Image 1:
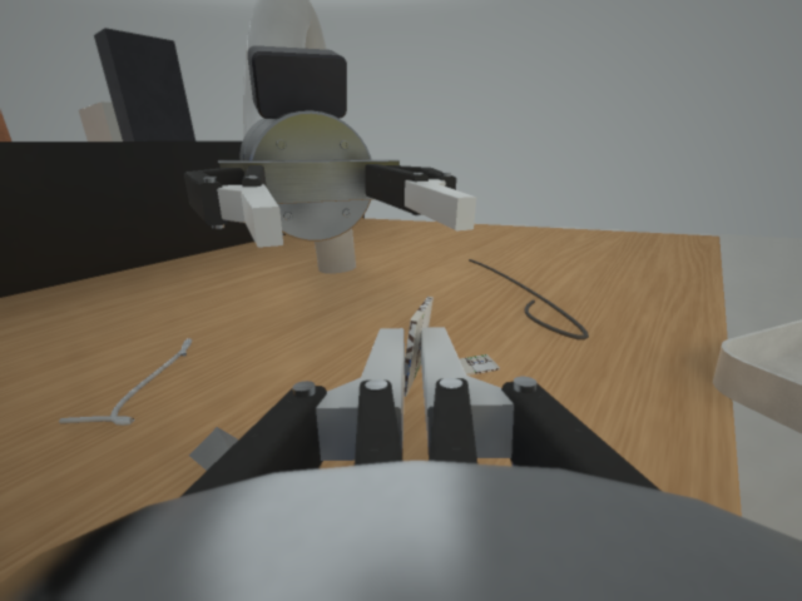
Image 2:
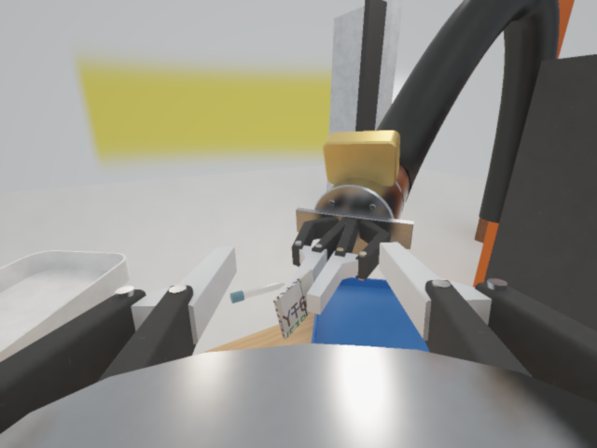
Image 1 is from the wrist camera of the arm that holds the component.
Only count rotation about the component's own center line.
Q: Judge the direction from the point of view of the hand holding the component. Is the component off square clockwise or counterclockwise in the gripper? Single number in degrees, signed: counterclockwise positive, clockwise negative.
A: -9
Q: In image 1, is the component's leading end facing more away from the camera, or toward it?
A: away
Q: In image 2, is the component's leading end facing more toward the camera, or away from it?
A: toward
